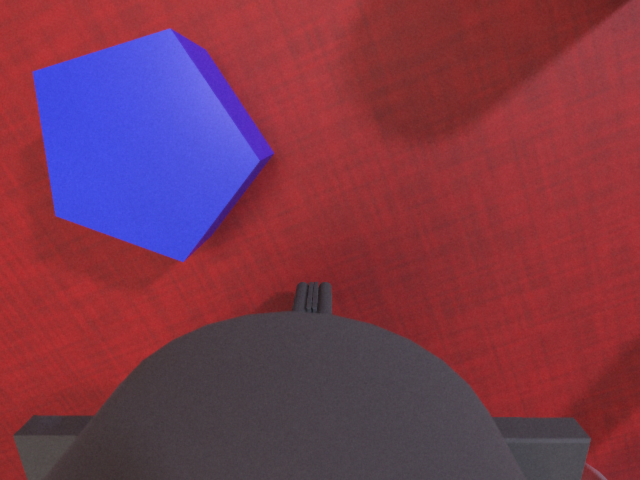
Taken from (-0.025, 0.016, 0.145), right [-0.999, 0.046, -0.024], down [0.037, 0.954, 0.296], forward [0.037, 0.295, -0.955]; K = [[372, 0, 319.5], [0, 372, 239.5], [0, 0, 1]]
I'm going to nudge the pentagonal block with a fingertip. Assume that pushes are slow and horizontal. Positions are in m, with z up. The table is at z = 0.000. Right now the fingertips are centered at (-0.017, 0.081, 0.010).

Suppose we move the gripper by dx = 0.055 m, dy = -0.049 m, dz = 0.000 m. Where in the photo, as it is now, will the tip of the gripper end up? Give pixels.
(156, 181)

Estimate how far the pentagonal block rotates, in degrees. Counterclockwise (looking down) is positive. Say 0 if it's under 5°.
-29

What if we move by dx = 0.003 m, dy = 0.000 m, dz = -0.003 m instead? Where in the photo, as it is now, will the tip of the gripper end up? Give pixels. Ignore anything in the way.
(306, 294)

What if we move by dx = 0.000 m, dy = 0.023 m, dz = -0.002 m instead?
(317, 344)

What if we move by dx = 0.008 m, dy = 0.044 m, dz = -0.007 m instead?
(301, 380)

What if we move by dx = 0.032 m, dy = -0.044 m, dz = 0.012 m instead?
(211, 195)

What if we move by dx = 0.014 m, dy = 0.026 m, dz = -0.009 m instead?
(287, 343)

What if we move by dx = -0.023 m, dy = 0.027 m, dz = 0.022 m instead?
(379, 390)

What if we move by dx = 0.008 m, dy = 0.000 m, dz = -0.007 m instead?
(296, 290)
